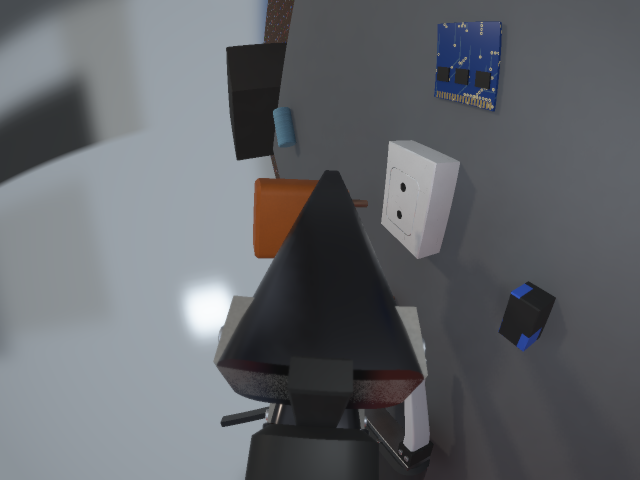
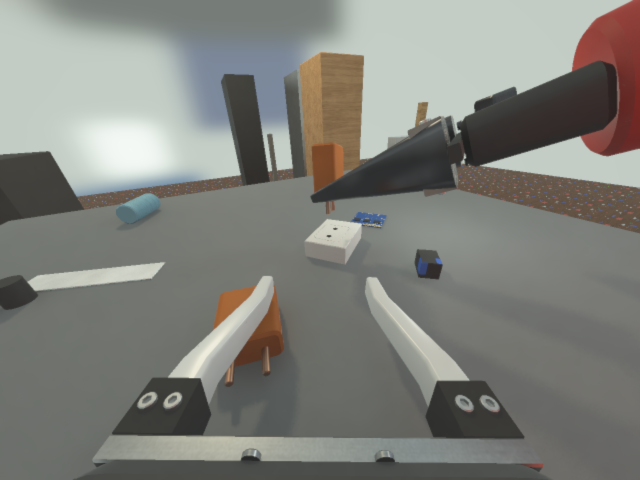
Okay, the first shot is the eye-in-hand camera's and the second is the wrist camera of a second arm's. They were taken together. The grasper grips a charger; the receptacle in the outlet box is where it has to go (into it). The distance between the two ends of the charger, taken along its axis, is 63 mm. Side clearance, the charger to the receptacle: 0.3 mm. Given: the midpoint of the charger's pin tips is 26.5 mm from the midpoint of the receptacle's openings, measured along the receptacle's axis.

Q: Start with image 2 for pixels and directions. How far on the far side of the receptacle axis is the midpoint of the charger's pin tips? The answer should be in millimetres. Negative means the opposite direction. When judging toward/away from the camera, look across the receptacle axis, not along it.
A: -6.9
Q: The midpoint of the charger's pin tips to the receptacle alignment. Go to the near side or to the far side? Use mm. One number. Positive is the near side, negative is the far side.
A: -6.9
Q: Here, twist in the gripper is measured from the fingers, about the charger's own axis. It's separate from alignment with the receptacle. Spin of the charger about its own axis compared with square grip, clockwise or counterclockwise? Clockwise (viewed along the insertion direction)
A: counterclockwise
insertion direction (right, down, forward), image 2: [0.04, 0.88, 0.48]
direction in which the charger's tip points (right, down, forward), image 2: [0.05, 0.95, 0.30]
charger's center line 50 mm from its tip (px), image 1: (279, 218)
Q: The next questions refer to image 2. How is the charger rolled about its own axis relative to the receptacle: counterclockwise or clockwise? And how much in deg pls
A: counterclockwise, 8 deg
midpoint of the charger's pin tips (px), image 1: (364, 219)
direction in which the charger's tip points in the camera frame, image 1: [0.96, -0.01, 0.30]
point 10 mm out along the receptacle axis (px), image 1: (387, 203)
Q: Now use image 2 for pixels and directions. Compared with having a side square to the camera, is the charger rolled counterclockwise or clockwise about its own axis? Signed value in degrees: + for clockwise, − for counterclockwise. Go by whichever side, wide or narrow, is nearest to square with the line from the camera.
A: +15
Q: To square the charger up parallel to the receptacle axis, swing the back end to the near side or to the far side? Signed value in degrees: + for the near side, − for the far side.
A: +11
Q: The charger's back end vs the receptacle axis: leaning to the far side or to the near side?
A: far side
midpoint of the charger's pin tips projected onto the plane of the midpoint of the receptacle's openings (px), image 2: (331, 235)
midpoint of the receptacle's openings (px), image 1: (401, 201)
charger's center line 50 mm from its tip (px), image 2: (328, 160)
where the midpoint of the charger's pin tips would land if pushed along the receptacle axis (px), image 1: (401, 212)
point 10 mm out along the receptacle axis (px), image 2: (332, 224)
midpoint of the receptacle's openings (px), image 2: (332, 232)
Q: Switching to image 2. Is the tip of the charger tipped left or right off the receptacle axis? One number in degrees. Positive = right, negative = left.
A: +1
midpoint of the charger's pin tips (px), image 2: (330, 212)
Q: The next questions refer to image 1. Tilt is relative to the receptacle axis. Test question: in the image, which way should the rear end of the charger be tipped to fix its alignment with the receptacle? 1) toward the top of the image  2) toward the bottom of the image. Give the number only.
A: 2
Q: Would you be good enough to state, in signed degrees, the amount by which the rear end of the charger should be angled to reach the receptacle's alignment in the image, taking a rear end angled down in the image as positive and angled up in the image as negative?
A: +11°
